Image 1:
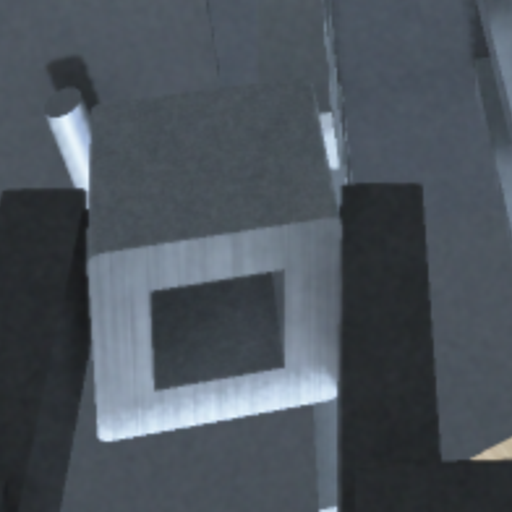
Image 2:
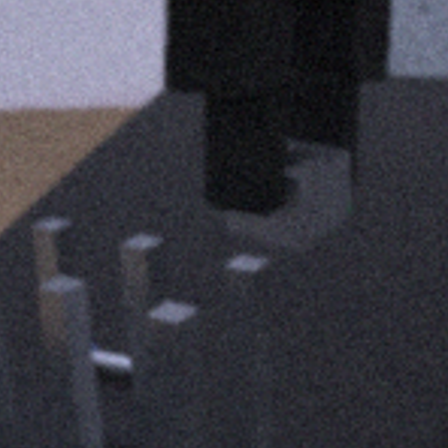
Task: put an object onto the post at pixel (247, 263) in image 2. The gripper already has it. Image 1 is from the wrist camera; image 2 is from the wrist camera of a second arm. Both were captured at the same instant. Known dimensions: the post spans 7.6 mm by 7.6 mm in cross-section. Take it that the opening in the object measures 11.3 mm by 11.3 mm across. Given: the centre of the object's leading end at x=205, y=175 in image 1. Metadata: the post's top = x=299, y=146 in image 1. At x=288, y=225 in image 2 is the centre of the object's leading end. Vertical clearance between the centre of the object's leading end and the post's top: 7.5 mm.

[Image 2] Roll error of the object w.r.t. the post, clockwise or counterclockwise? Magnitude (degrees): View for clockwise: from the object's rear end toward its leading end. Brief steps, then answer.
Across its leading end, its midline runs from x=252, y=215 to x=327, y=235
Matched to the post, that would run from x=249, y=217 to x=329, y=233
So it's rolled about 7° clockwise
Final answer: 7° clockwise
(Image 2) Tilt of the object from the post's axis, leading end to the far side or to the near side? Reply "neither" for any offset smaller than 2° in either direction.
Far side
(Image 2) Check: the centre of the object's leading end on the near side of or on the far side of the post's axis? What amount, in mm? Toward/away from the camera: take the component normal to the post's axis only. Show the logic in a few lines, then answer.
Image 2: leading end at x=288, y=225, post at x=247, y=263
Image 1: leading end at x=205, y=175, post at x=299, y=146
Let g be the gap along the axis, d the offset away from image 2's camera, and s the offset to the right in image 2
s ≈ 9.5 mm
In image 2 it looks 8.7 mm out along the axis: 0.93 g + 0.37 d - 0.01 s = 8.7
In image 1 it looks -9.2 mm across the axis (right is positive): -0.84 d - 0.54 s = -9.2
Solving: g = 7.5 mm, d = 4.8 mm
Final answer: 4.8 mm to the far side
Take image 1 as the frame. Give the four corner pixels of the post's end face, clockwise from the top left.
x=258, y=124, x=331, y=112, x=338, y=167, x=267, y=179
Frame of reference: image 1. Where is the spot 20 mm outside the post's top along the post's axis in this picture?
x=308, y=320
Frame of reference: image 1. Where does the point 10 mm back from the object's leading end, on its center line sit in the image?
x=212, y=261
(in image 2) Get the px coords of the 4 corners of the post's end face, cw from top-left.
x=224, y=265, x=241, y=255, x=270, y=260, x=253, y=271
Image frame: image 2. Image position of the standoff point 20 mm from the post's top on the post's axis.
x=246, y=179
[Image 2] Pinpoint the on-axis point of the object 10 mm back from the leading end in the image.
x=287, y=185
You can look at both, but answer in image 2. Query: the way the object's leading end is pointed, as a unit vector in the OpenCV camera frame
[0.01, 0.88, 0.48]
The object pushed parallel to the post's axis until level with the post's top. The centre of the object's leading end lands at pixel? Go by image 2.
x=288, y=255
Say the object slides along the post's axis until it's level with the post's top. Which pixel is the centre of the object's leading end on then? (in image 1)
x=206, y=116
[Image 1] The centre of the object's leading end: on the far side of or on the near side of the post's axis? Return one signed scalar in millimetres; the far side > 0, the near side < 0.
-4.9
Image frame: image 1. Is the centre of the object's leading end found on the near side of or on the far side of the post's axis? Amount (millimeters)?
4.9 mm to the near side
